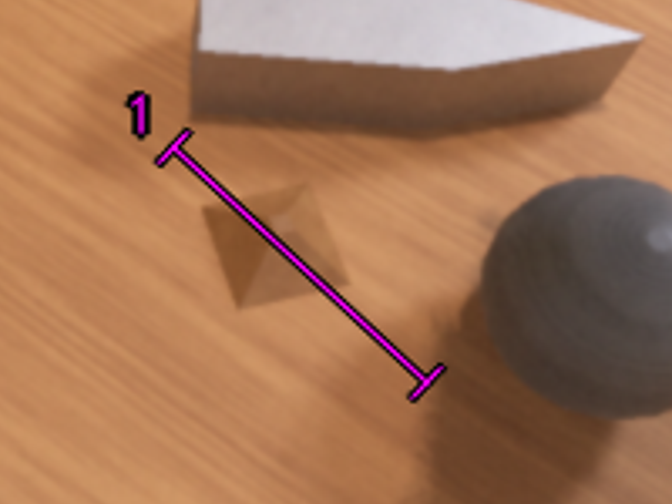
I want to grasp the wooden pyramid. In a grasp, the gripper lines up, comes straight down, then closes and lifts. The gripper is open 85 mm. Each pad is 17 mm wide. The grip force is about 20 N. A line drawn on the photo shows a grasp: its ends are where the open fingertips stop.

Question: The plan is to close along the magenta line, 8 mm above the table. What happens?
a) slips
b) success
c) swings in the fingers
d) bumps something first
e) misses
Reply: a
